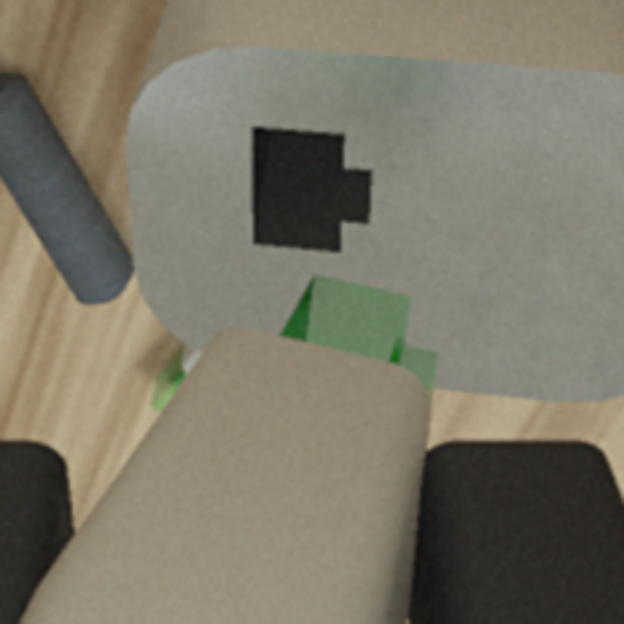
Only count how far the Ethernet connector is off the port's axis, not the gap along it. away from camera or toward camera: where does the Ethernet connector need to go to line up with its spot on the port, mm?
toward camera, 1 mm

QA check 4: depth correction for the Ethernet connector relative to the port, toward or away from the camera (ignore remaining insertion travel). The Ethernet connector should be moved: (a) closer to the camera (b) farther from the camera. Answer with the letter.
a

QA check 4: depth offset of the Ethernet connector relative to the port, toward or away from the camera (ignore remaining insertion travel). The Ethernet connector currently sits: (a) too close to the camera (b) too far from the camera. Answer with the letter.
b

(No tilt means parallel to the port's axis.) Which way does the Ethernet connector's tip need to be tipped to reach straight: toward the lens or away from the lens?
Toward the lens, by 24.6°.

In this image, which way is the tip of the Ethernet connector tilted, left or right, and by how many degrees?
Right, 9.7 degrees

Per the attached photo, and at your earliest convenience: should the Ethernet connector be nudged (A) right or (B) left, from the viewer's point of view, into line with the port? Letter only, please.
B

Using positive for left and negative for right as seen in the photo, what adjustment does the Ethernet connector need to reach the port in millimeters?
+5 mm
